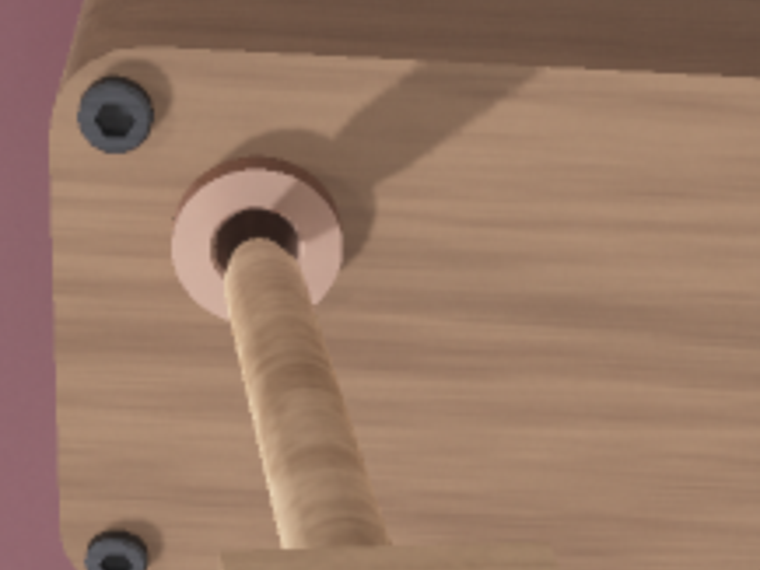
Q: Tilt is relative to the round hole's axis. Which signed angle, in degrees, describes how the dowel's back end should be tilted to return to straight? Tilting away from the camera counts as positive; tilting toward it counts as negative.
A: +2°
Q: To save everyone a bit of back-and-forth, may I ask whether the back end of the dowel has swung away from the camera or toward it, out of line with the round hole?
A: Toward
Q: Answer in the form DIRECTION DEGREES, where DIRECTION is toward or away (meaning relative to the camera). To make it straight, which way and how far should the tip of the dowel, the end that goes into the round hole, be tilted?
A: toward 2
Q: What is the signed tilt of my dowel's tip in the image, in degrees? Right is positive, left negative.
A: -7°
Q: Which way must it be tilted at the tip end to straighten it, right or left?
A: right
